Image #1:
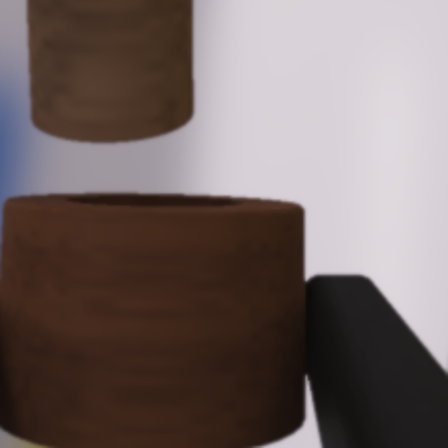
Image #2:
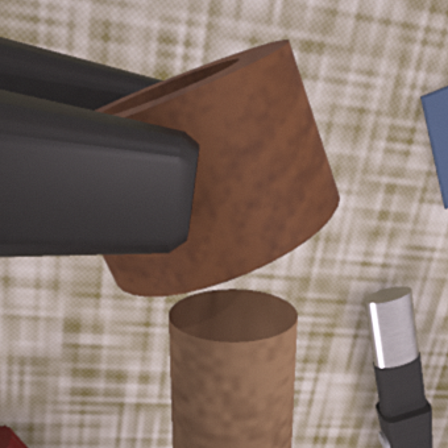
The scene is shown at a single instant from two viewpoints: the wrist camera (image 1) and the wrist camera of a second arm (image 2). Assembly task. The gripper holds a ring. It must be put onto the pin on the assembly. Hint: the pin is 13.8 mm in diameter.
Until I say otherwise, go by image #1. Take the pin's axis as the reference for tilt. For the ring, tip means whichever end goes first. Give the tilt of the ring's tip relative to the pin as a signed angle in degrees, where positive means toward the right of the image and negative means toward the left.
+3°
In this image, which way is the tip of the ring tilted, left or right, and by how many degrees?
Right, 3 degrees
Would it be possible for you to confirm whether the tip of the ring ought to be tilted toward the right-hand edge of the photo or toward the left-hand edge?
It ought to be tilted toward the left-hand edge.
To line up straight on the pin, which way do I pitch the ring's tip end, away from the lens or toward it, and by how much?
Toward the lens, 21°
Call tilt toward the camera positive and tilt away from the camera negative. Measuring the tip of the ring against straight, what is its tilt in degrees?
-21°
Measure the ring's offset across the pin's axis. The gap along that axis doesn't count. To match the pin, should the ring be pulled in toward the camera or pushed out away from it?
Pushed out
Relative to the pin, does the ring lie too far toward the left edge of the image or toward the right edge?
It lies too far toward the right edge.
